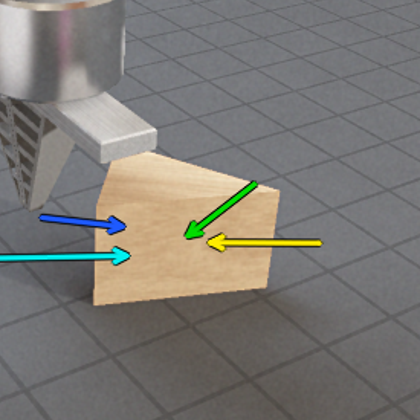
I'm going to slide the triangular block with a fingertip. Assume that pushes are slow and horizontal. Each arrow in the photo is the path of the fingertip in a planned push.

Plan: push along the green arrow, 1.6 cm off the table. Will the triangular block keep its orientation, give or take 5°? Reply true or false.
false

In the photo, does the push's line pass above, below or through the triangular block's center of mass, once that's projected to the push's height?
Below it

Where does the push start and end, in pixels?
From (254, 184) to (188, 235)
